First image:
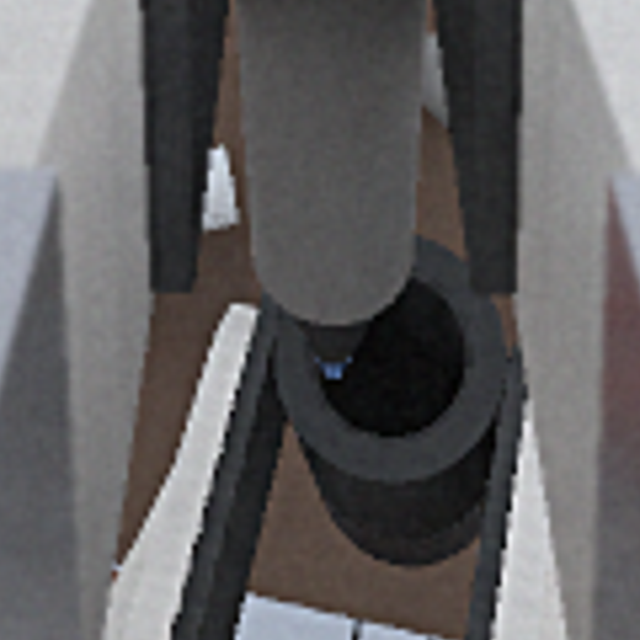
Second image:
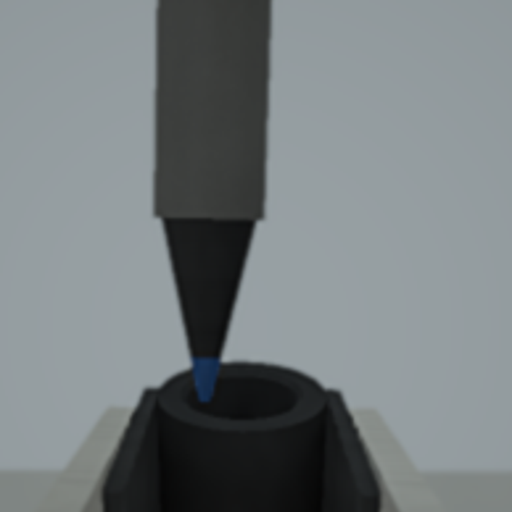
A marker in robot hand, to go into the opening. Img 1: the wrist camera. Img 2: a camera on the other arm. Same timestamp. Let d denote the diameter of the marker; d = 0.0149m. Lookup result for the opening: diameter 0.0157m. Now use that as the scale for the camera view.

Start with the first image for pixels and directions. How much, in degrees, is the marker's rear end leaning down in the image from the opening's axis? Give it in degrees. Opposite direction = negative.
-12

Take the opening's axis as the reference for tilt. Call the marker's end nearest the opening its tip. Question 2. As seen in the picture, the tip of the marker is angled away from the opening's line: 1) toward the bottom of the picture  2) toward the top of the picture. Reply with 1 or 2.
1

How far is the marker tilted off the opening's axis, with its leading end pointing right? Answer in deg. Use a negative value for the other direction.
-4

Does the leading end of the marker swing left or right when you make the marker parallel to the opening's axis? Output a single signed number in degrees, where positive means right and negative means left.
4

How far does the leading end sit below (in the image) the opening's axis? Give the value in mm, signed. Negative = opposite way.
2

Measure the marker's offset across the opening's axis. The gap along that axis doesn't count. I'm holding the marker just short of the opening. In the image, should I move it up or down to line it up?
up
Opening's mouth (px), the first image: [388, 350]
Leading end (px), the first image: [333, 371]
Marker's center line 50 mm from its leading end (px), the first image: [331, 85]
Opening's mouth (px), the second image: [242, 392]
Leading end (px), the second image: [204, 400]
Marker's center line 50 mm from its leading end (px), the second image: [213, 22]
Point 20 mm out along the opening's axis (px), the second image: [243, 255]
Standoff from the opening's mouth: 0 mm
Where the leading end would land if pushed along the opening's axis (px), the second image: [204, 402]
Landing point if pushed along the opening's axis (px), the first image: [333, 372]

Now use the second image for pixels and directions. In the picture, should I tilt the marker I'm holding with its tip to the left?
No

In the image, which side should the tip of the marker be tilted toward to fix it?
Right
